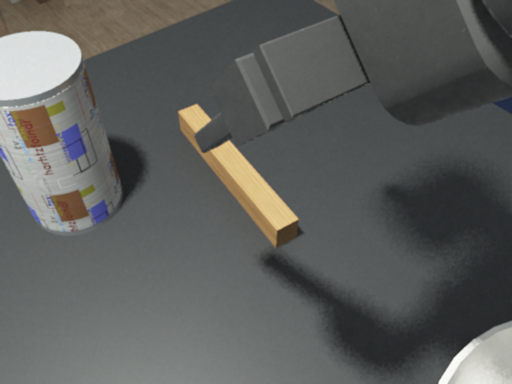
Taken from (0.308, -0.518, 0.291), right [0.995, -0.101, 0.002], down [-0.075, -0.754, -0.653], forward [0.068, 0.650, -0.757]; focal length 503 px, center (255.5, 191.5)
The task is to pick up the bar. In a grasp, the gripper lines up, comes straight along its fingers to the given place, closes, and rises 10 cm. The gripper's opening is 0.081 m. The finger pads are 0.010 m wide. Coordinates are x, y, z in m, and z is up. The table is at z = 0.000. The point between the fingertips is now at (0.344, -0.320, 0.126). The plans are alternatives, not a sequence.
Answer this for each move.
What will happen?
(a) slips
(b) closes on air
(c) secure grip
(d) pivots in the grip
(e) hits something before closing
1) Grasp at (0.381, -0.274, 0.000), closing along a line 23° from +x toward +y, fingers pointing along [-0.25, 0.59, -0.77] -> e
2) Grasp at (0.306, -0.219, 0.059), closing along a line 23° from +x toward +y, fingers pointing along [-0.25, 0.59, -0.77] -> b
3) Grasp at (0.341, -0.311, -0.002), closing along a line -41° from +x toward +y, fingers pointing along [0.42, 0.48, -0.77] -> e
